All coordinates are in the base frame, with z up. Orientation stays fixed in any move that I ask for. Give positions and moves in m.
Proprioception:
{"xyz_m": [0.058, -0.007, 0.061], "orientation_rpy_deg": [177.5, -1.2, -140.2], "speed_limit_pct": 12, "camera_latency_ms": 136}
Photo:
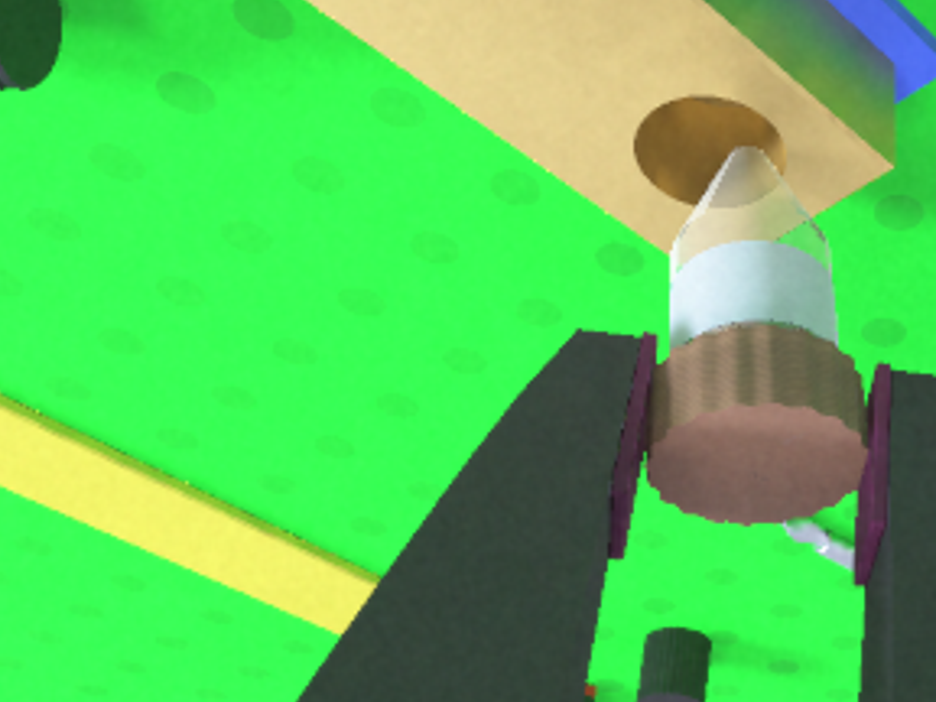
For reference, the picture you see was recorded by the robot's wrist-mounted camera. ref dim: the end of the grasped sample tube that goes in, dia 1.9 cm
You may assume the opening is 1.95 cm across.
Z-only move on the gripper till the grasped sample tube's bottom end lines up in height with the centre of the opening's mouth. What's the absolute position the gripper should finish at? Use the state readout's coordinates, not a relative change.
[0.058, -0.007, 0.061]
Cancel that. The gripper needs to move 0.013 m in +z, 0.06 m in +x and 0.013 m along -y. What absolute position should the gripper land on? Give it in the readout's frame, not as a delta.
[0.118, -0.020, 0.074]
